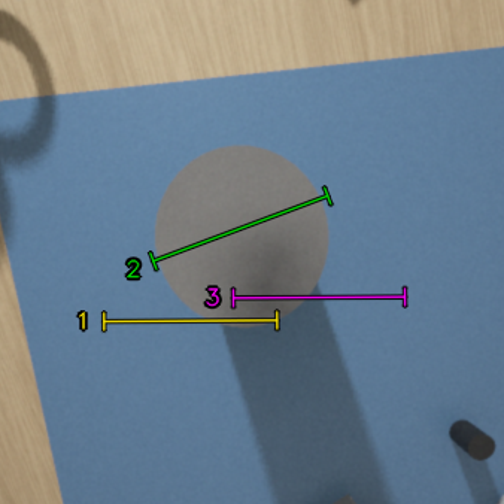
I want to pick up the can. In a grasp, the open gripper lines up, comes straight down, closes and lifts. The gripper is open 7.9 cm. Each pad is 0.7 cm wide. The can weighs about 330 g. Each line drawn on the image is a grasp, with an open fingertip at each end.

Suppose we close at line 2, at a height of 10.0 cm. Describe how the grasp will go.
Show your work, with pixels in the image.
Open fingertips: [153, 261] and [327, 195]
Way in: clear.
The fingers overlap it by 2.2 cm from their tips.
Width at the pads: 6.5 cm
Once gripped, the pads press on it about 10° from head-on.
Weight: about 330 g
Center of mass: [249, 250], 0.7 cm horizontally from the middle of where it's gripped
The pads can hold that.
Answer: It's held firmly, and lifts cleanly.
